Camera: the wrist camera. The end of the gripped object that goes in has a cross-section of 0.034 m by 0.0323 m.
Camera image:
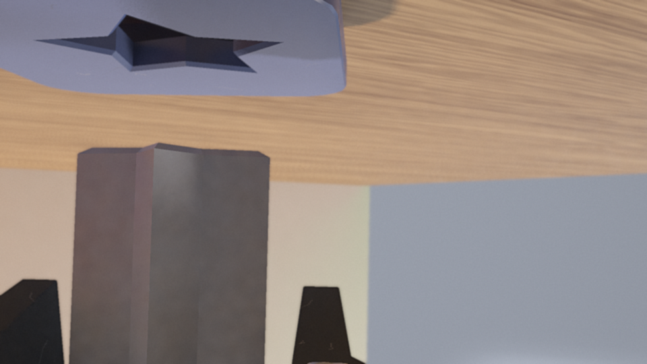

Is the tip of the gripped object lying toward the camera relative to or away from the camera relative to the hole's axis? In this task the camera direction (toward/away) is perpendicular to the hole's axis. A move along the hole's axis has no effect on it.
toward
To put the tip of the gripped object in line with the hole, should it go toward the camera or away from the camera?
away
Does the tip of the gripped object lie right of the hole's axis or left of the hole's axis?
right
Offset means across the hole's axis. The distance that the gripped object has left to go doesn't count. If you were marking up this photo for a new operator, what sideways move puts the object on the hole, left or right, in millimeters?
Left, 3 mm
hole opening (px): (168, 51)
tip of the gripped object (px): (180, 151)
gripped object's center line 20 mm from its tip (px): (177, 261)
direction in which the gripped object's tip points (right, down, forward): [0.02, -1.00, 0.05]
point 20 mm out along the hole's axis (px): (164, 156)
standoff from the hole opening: 19 mm
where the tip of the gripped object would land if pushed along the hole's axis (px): (184, 47)
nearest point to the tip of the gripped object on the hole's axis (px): (165, 152)
